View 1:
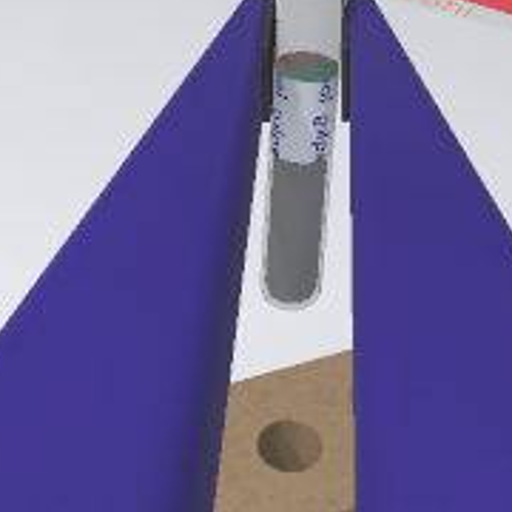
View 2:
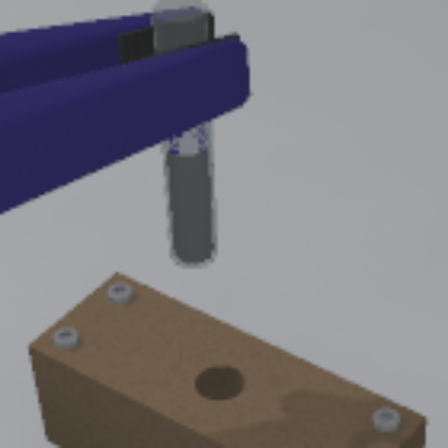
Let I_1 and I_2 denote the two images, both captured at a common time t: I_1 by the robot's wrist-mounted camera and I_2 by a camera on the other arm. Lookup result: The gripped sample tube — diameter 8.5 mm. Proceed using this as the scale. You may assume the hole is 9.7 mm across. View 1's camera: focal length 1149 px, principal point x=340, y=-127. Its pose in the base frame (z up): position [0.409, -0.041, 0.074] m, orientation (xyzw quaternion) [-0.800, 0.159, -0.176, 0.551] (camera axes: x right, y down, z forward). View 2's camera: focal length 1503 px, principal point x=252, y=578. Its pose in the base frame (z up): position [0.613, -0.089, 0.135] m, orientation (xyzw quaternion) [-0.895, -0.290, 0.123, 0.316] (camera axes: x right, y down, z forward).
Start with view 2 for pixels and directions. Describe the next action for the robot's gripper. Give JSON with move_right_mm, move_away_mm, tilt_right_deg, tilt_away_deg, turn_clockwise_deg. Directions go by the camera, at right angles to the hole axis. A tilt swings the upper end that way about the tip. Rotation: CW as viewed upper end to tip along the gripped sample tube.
{"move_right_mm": 3.0, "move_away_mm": -1.5, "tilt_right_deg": -1, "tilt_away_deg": -2, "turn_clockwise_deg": 0}
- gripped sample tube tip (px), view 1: x=290, y=292
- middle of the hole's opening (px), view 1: x=289, y=445
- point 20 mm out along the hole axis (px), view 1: x=302, y=337
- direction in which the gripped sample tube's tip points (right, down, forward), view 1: [-0.07, 0.95, 0.30]
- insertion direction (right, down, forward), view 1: [-0.11, 0.94, 0.33]
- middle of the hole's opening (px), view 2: x=220, y=382
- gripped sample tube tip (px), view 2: x=193, y=256
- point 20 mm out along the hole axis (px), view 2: x=214, y=301
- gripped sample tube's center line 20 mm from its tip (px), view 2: x=188, y=157
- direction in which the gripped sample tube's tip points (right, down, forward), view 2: [0.02, 0.67, 0.74]
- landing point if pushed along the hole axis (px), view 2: x=204, y=378
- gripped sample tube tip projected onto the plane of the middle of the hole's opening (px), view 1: x=271, y=456

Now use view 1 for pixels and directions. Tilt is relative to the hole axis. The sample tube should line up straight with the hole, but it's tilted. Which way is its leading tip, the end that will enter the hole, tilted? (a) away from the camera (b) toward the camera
b
